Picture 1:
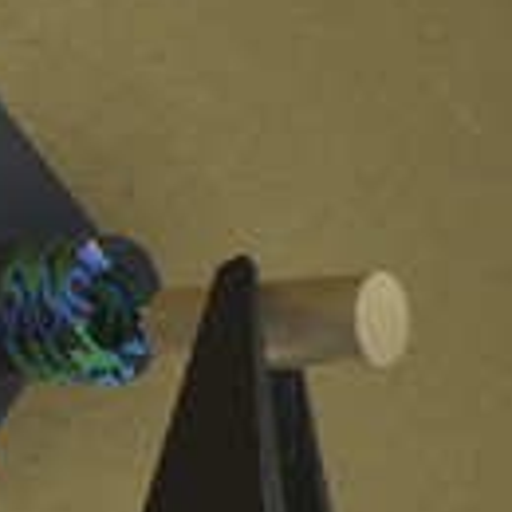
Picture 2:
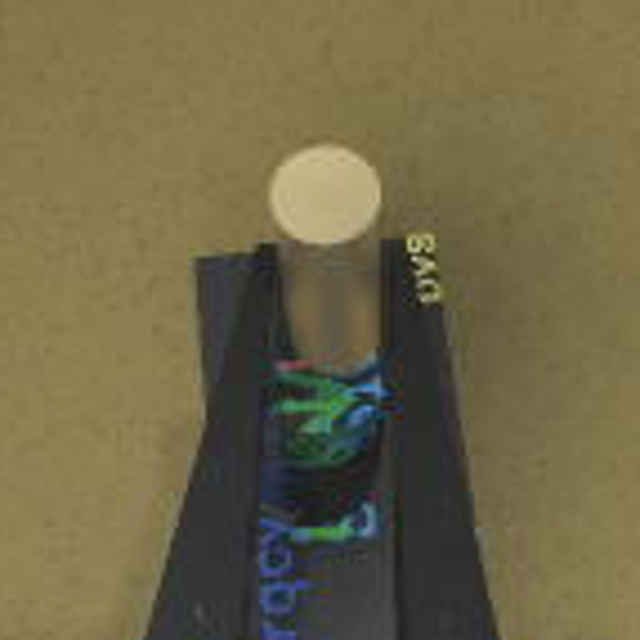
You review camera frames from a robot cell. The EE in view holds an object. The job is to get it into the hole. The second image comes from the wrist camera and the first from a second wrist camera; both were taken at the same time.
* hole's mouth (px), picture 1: (114, 309)
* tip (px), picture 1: (172, 328)
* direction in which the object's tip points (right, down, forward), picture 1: [-0.76, 0.01, 0.65]
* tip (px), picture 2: (335, 331)
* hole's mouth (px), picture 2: (310, 357)
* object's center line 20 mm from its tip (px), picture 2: (330, 259)
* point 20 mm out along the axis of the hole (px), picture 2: (310, 292)
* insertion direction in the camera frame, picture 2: [0.00, 0.40, 0.92]
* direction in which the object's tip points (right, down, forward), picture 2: [0.05, 0.40, 0.91]
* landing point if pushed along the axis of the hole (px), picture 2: (334, 360)
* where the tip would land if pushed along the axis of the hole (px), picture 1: (123, 328)

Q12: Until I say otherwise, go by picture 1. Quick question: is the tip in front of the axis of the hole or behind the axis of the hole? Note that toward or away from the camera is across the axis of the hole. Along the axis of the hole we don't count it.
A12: behind

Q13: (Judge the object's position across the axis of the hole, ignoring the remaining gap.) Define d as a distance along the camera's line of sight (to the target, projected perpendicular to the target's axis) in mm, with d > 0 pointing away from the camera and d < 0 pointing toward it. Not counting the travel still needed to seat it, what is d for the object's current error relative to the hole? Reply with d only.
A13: 1.8

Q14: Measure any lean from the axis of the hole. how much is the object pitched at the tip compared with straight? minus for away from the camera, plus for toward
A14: -2°

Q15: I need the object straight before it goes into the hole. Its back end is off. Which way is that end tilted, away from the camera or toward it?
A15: Toward the camera.
